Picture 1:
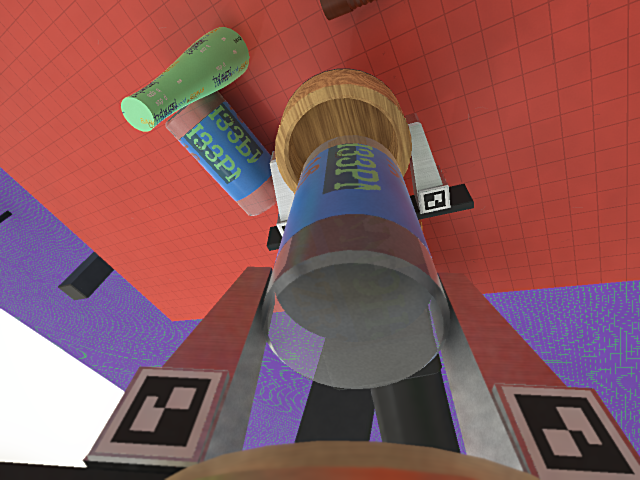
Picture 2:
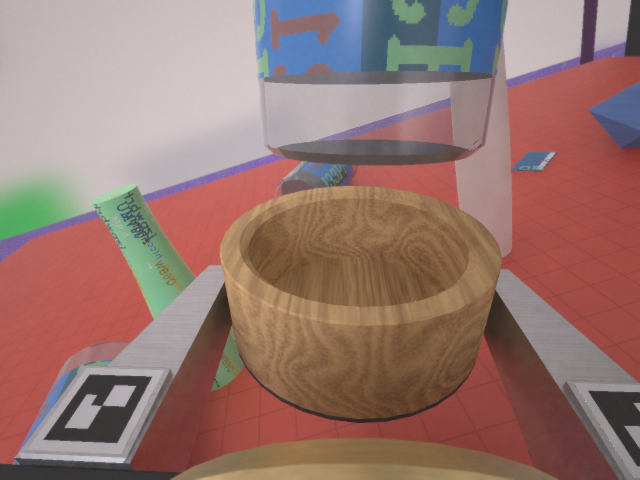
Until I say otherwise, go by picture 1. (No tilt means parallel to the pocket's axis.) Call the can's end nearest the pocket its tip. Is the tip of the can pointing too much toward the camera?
No

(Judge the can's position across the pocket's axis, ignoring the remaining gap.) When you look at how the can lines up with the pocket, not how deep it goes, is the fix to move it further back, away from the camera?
No

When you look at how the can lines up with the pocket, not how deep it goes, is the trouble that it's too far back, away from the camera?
Yes

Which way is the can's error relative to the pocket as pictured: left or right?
Right

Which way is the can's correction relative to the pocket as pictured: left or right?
Left

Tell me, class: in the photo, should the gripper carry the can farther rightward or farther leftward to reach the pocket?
It should carry it farther leftward.
